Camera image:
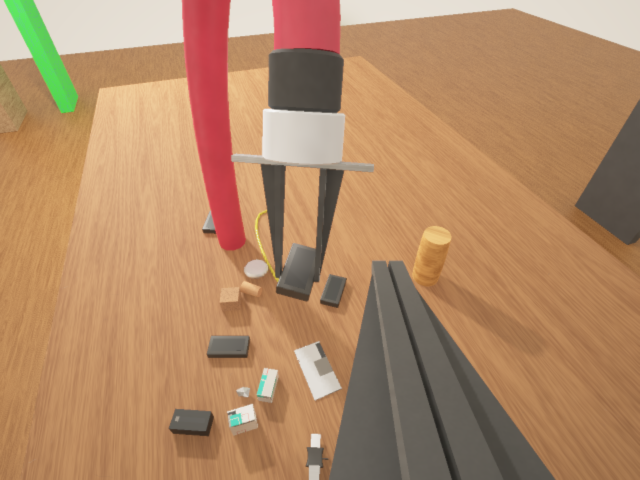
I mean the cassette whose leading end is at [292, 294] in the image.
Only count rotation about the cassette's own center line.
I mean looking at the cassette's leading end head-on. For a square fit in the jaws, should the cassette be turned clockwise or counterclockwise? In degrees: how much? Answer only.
Counterclockwise, 9°
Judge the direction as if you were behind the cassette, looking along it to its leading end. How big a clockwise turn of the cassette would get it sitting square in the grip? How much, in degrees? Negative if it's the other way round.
+9
